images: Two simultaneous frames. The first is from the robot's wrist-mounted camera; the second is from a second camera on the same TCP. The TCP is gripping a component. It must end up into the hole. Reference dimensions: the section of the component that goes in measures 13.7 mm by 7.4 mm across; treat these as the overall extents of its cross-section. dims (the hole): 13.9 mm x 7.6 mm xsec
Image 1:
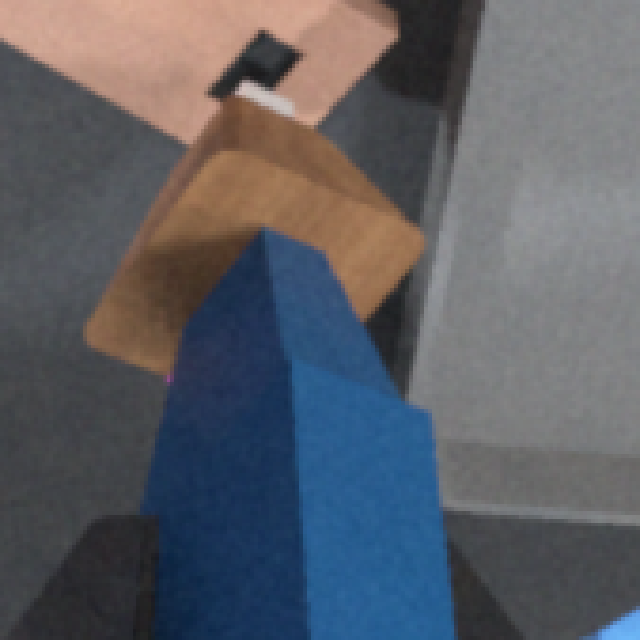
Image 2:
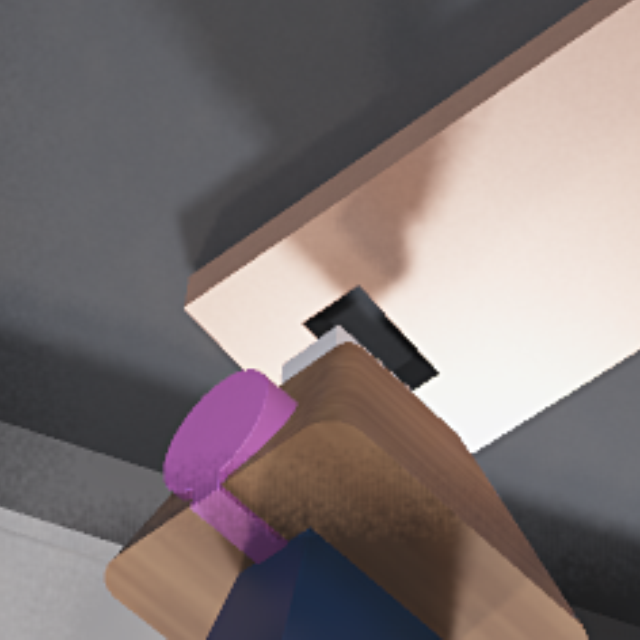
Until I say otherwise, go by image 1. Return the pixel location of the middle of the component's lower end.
[242, 124]

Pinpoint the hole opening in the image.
[254, 74]

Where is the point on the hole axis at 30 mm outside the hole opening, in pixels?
[247, 228]

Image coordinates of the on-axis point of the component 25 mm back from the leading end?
[251, 263]

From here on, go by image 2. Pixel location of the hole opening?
[371, 348]

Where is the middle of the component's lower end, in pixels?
[356, 382]

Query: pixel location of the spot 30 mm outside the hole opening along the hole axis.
[373, 548]

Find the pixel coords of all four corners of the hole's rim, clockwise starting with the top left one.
[300, 323], [358, 284], [441, 373], [383, 410]

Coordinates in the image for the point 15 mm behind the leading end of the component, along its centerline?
[351, 491]

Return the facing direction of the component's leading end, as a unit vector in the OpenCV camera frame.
[0.05, -0.45, 0.89]

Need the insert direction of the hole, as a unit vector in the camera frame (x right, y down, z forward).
[0.02, -0.38, 0.92]

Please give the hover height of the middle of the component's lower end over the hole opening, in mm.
8.4

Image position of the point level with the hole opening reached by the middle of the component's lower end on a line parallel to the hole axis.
[356, 333]

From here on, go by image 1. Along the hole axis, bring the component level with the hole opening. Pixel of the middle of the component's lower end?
[244, 85]

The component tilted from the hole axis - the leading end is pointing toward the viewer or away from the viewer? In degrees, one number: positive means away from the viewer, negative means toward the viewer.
0

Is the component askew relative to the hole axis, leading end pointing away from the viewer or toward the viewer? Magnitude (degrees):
0 degrees

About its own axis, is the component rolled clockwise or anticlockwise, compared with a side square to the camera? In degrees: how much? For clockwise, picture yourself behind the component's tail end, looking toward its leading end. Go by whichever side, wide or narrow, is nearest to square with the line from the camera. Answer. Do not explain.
34 degrees clockwise

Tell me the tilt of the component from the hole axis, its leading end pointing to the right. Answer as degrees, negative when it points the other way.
-4

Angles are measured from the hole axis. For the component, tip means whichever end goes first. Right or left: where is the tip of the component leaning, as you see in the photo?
left

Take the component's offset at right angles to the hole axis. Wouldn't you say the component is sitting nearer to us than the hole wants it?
No

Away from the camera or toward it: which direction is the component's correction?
Toward the camera.

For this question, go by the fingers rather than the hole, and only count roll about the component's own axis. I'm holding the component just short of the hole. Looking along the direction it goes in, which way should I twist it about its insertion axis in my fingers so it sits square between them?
Counterclockwise

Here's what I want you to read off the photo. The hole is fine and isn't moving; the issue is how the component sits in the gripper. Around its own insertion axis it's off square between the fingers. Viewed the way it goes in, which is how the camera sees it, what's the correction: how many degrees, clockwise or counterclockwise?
32 degrees counterclockwise

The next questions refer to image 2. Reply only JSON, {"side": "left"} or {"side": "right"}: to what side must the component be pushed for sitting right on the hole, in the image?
{"side": "right"}

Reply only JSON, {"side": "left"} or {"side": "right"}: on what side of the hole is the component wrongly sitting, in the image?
{"side": "left"}
